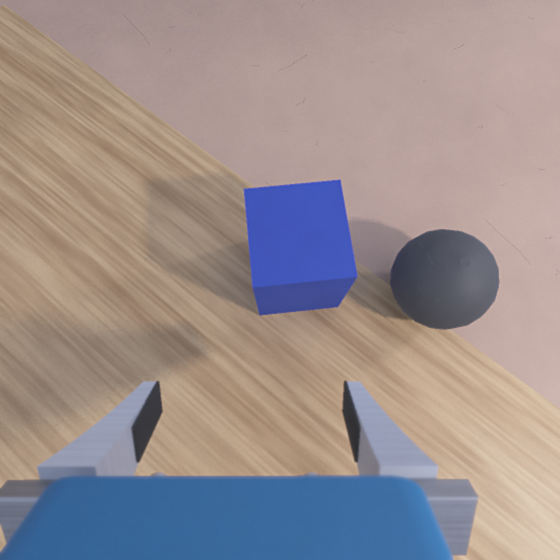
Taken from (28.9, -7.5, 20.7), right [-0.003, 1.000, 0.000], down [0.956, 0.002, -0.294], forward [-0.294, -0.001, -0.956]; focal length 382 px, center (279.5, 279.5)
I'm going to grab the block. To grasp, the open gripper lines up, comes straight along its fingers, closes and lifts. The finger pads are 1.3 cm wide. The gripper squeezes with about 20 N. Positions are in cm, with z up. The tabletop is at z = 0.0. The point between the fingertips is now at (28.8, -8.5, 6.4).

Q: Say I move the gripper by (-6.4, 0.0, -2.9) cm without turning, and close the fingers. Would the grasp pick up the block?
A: No

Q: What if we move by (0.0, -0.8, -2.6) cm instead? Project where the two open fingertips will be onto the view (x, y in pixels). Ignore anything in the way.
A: (161, 396) and (315, 396)

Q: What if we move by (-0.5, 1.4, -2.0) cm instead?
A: (210, 384) and (369, 384)
